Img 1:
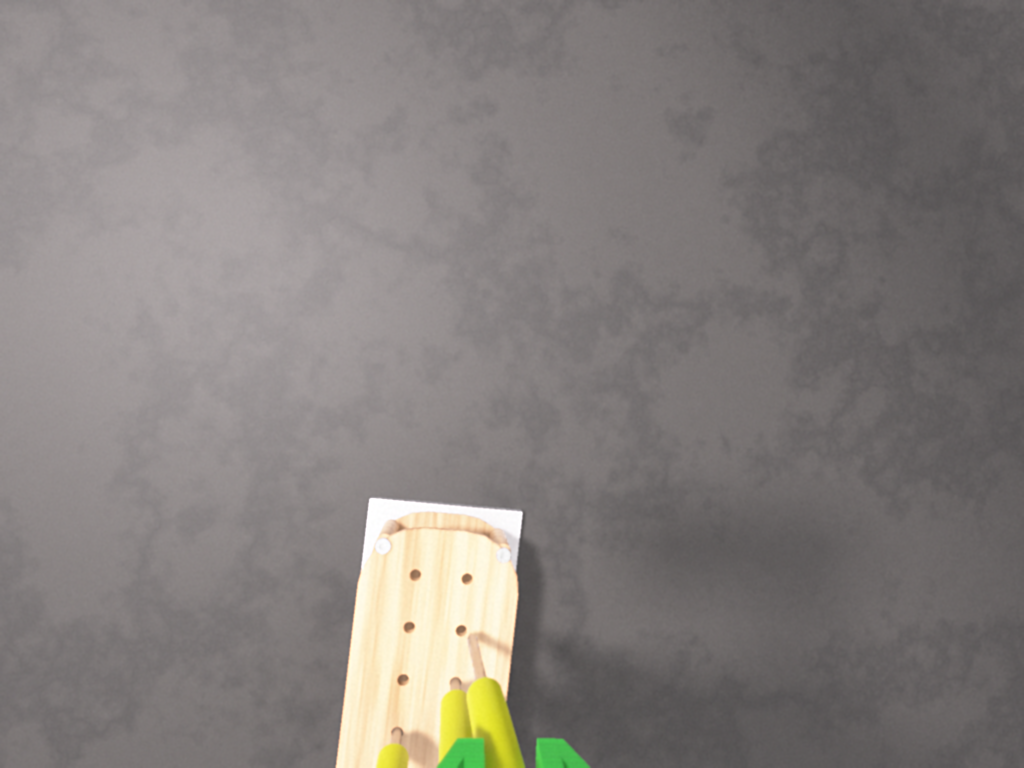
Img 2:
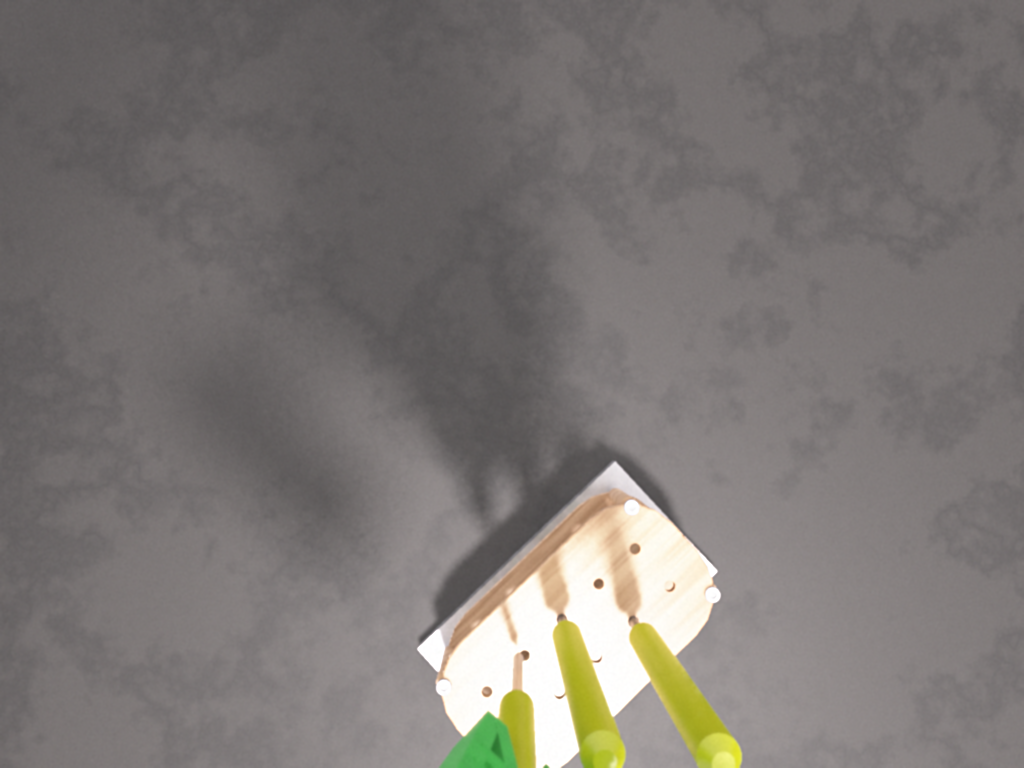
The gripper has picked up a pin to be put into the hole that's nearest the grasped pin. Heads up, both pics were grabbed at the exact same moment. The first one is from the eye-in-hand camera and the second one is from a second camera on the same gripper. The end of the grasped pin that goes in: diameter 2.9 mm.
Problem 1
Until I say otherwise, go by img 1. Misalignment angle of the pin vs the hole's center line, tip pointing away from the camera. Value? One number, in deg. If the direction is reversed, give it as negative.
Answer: 0
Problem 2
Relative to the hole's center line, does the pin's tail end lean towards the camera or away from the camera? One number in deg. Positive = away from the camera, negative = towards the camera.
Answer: 0
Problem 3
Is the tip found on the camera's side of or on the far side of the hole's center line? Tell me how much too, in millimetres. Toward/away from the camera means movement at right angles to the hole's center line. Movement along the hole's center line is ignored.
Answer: 0 mm
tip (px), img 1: [470, 633]
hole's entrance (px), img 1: [461, 630]
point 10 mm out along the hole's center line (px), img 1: [462, 647]
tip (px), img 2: [518, 652]
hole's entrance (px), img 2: [524, 655]
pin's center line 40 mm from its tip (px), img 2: [516, 727]
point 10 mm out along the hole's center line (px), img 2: [526, 672]
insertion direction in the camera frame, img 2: [-0.03, 0.06, 1.00]
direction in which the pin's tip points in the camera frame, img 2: [0.02, 0.10, 0.99]
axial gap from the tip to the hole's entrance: 2 mm
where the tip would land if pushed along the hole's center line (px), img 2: [517, 649]
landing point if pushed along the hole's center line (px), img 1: [470, 630]
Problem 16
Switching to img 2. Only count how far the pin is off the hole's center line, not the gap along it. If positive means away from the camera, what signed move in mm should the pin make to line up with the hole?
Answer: +2 mm
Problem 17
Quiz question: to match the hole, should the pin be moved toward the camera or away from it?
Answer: Away from it
